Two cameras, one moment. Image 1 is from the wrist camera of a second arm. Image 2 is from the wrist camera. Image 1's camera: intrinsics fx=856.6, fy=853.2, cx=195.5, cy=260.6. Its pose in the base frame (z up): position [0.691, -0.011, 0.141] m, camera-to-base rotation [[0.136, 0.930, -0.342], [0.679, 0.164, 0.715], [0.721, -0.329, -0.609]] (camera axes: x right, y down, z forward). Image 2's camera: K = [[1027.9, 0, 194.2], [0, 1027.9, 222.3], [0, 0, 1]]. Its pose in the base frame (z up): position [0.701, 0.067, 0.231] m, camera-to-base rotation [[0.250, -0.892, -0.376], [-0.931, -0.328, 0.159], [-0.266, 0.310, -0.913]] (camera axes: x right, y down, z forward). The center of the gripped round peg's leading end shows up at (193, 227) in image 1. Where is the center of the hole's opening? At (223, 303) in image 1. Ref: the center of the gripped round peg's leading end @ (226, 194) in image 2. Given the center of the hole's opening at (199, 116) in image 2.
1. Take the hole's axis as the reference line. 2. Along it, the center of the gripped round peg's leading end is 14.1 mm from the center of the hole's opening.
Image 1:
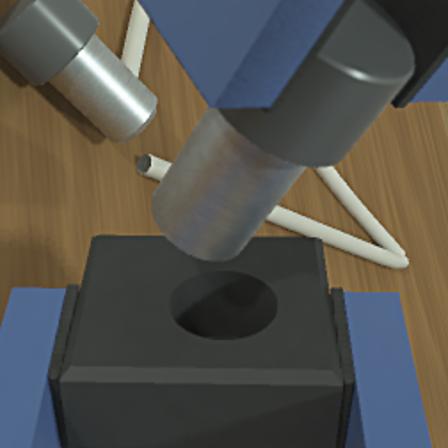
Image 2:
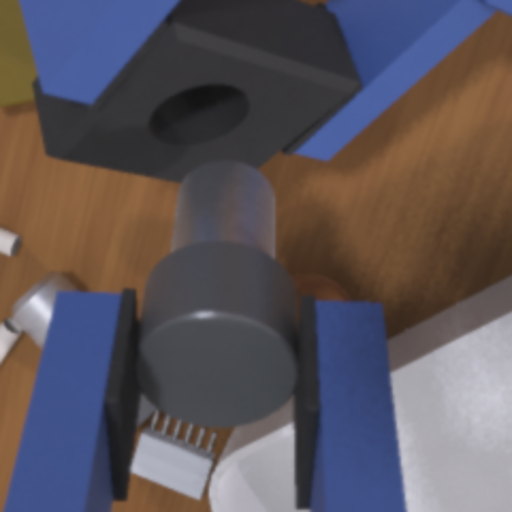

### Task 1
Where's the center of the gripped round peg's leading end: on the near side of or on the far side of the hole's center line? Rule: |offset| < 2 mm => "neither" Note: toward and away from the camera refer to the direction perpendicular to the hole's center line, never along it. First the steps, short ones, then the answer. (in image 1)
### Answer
Image 1: tip at (193, 227), hole at (223, 303)
Image 2: tip at (226, 194), hole at (199, 116)
Let g be the gap along the axis, d the offset away from image 1's camera, and s the offset to the right in image 1
s ≈ -5.2 mm
In image 1 it looks 13.3 mm out along the axis: 0.77 g + 0.64 d + 0.01 s = 13.3
In image 2 it looks 0.9 mm across the axis (right is positive): -0.71 d - 0.7 s = 0.9
Solving: g = 14.1 mm, d = 3.9 mm
Answer: far side
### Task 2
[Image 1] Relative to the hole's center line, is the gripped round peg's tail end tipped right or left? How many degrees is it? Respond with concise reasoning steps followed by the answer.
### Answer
Tip at (193, 227)
20 mm back along its center line: (249, 147)
If it were straight, that would be at (191, 124)
The difference has a component of 57.3 px right
At about 6.3 px/mm, that's 57.3 / 6.3 = 9.1 mm
Its tail end leans asin(9.1 / 20) = 27° that way, so its tip points left
Answer: right, 27 degrees
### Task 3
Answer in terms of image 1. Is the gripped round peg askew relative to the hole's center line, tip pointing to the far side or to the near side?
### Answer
far side
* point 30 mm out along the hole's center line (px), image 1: (224, 158)
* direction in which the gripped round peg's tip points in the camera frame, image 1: [-0.44, 0.61, 0.66]
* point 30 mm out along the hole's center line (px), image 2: (238, 256)
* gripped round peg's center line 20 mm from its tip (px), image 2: (222, 263)
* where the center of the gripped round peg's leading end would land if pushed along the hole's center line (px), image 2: (208, 131)
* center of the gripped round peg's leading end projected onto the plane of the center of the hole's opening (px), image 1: (194, 290)
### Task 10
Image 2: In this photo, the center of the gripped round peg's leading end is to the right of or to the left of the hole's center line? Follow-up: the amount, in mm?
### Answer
right, 0.9 mm
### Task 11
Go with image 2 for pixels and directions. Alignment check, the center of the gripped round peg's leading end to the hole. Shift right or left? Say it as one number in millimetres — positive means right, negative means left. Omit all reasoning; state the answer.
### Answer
-0.9
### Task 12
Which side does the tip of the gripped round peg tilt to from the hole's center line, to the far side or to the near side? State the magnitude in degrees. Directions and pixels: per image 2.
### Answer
far side, 27 degrees
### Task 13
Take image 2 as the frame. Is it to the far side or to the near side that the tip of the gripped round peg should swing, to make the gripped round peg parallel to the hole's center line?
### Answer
near side
